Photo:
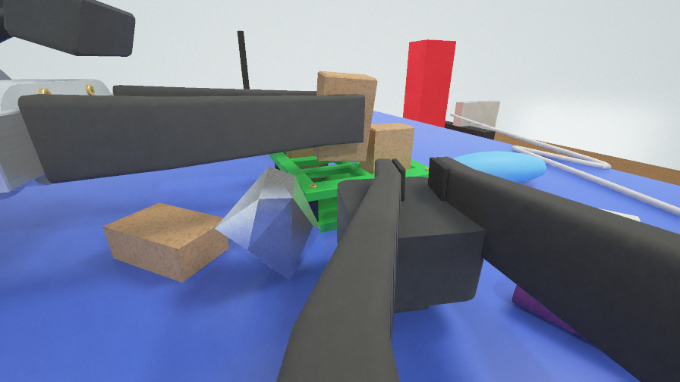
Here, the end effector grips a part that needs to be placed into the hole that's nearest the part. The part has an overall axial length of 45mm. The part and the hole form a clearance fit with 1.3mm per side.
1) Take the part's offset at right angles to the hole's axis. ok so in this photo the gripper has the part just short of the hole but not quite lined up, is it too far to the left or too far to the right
too far to the right
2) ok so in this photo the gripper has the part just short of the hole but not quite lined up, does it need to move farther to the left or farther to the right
farther to the left
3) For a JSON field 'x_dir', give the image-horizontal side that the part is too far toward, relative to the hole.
right
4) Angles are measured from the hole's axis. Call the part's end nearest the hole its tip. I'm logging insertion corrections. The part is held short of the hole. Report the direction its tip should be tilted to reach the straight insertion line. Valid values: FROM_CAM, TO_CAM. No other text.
TO_CAM
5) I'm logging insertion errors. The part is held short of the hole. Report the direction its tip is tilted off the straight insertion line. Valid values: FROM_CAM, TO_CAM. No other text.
FROM_CAM
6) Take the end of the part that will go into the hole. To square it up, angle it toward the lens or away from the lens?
Toward the lens
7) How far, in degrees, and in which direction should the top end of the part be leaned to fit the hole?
5° to the left
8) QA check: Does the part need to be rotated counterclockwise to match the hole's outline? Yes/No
Yes
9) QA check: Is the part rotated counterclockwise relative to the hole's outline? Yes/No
No
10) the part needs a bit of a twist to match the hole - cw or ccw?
ccw
